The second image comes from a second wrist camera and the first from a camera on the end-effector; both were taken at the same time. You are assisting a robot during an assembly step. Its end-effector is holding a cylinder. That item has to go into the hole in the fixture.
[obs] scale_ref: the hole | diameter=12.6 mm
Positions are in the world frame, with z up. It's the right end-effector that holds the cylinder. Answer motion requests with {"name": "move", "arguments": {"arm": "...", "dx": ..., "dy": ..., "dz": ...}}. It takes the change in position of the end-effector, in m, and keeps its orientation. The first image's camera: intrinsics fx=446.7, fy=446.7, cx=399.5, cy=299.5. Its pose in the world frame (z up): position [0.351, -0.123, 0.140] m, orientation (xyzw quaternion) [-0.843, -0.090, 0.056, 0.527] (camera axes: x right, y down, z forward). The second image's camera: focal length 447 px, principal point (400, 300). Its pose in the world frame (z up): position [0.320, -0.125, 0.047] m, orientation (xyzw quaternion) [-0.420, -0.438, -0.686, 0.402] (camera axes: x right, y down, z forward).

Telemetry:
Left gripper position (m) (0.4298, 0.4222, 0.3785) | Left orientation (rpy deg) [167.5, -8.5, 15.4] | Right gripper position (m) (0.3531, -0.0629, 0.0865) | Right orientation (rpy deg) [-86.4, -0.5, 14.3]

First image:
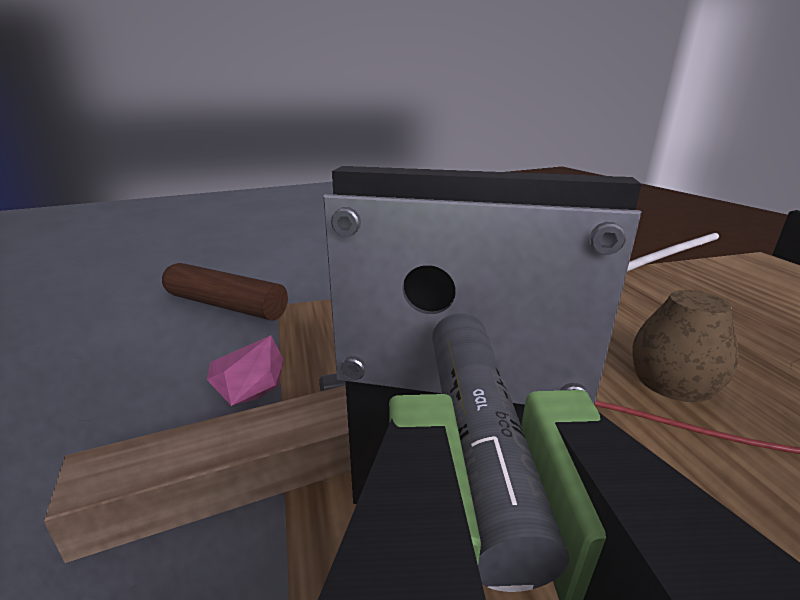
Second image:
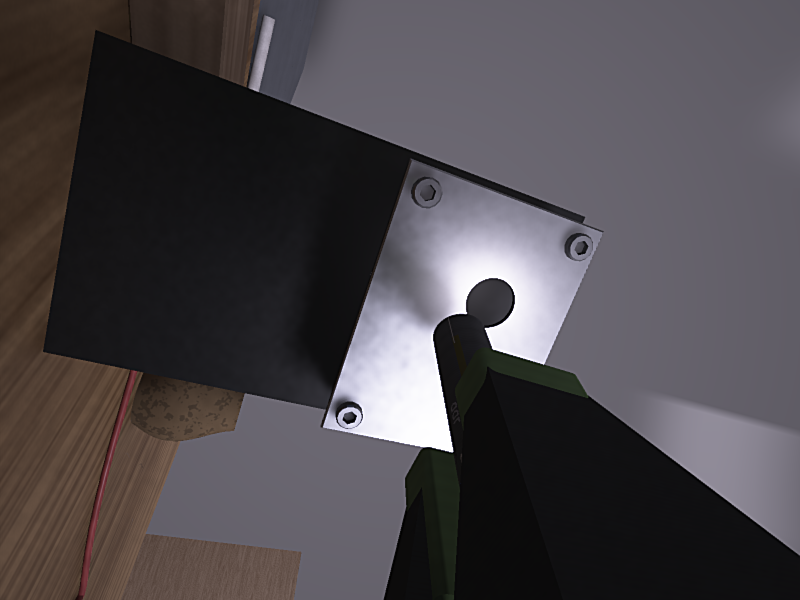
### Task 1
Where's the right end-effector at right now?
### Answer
(0.3531, -0.0629, 0.0865)
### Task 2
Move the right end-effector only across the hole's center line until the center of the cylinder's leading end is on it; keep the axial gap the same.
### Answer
{"name": "move", "arguments": {"arm": "right", "dx": -0.0081, "dy": 0.0000, "dz": 0.0075}}
